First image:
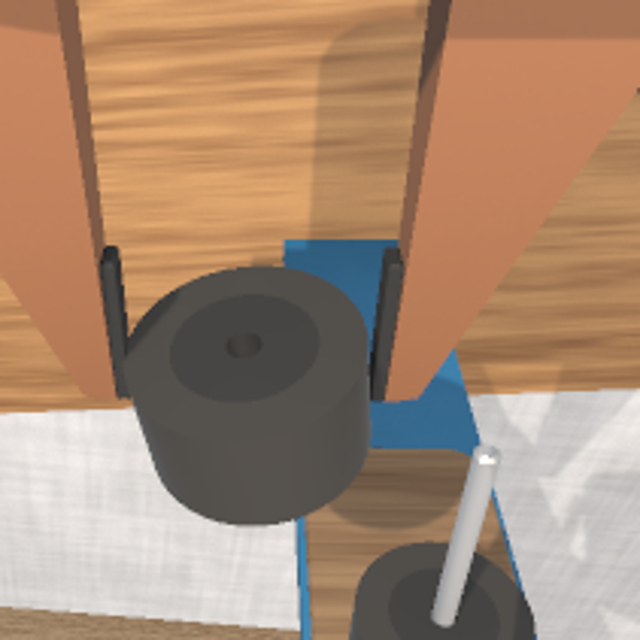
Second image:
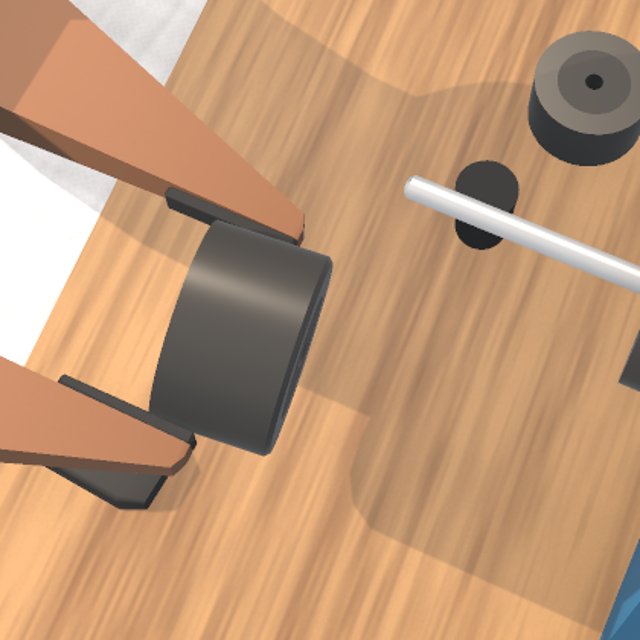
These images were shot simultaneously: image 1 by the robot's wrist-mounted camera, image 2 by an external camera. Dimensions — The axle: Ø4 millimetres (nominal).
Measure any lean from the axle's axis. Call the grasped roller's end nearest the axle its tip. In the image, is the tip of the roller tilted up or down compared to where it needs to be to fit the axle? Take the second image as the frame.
up
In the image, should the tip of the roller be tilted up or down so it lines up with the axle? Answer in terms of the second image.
down
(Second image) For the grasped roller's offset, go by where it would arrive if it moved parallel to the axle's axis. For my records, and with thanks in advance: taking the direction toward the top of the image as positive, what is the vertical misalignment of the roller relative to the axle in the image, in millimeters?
-31 mm
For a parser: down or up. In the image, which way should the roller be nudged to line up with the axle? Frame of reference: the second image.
up
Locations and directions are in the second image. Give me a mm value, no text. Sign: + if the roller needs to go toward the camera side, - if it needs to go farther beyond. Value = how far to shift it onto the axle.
-12
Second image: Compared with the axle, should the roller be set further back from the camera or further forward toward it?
Further back
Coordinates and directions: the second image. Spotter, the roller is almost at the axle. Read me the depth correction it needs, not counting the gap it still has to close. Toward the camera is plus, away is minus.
-12 mm
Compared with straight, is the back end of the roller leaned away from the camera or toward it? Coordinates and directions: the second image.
Toward the camera
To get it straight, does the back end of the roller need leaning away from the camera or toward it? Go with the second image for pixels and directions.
Away from the camera
